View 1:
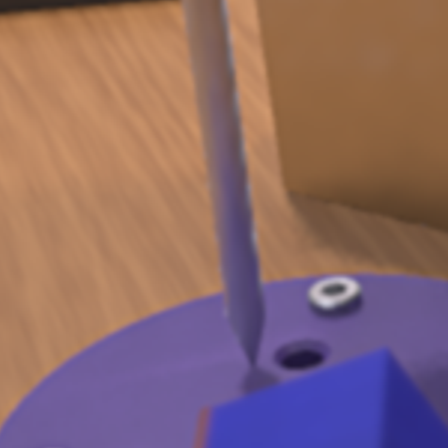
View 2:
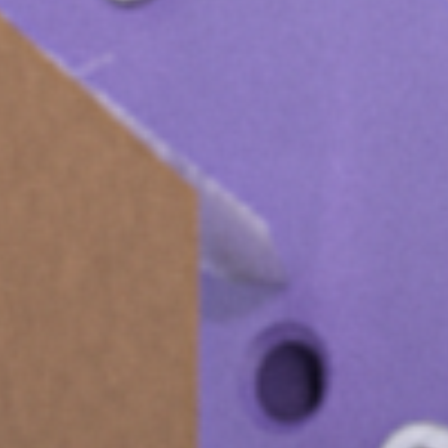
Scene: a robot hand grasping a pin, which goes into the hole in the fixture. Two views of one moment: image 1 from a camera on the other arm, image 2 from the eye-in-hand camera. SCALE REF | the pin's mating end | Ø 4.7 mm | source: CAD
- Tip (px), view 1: [253, 364]
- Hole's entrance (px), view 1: [301, 354]
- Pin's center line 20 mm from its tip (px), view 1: [233, 219]
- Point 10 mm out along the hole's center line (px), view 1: [290, 282]
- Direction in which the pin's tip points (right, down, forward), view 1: [0.07, 0.85, 0.53]
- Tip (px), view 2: [286, 283]
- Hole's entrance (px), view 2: [284, 376]
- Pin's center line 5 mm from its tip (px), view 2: [253, 258]
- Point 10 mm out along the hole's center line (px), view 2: [220, 324]
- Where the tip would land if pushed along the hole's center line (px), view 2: [287, 284]
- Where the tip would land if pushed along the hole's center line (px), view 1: [253, 366]
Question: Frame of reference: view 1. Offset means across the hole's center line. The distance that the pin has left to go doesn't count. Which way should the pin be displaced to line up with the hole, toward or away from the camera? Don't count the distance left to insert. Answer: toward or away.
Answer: away
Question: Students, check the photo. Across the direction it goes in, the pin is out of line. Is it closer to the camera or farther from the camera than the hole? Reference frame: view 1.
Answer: Closer
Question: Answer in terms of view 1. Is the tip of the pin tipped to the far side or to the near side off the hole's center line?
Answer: Far side
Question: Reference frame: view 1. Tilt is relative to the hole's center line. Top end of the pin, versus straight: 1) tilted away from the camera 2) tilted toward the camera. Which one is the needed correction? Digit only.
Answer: 1
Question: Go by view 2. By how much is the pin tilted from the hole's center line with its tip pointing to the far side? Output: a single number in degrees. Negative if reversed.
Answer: -1
